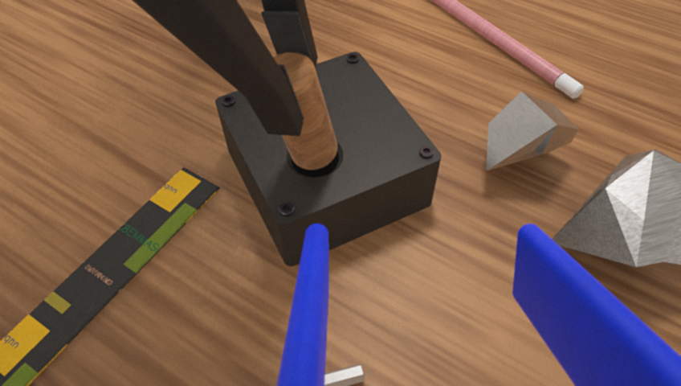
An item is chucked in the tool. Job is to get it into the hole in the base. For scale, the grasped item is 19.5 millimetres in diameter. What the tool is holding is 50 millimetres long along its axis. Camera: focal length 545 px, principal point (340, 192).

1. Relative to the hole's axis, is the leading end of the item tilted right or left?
Right
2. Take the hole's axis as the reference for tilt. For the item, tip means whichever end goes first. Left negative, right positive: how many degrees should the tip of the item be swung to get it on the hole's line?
-9°
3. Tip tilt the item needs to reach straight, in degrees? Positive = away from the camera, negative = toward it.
-9°
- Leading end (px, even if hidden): (314, 150)
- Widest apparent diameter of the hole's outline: 48 px
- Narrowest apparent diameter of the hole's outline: 36 px
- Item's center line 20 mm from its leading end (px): (304, 123)
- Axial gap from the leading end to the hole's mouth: 4 mm
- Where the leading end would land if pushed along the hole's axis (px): (314, 155)
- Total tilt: 13°
